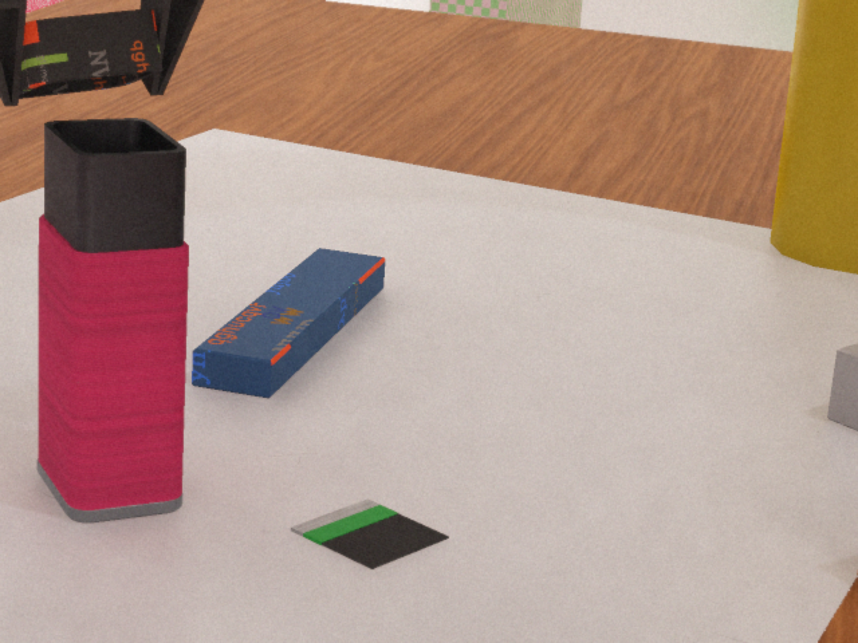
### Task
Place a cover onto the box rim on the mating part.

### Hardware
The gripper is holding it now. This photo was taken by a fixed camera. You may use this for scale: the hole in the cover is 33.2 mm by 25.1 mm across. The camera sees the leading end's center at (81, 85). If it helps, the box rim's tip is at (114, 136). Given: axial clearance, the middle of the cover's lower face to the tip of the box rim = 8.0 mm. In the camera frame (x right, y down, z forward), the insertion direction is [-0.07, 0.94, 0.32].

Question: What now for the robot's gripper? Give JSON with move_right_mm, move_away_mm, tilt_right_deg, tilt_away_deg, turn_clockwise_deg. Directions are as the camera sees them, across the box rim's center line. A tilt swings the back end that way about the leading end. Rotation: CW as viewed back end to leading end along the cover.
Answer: {"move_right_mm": 7.2, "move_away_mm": -13.9, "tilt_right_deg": 10, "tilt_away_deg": -16, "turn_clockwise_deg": 0}

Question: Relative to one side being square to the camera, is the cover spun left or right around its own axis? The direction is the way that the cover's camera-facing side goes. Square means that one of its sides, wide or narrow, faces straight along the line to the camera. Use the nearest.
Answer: right
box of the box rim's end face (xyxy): [40, 117, 191, 156]
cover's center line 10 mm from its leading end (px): (74, 41)
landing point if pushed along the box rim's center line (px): (81, 120)
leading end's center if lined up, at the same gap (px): (114, 100)
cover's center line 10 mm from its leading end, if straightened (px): (82, 41)
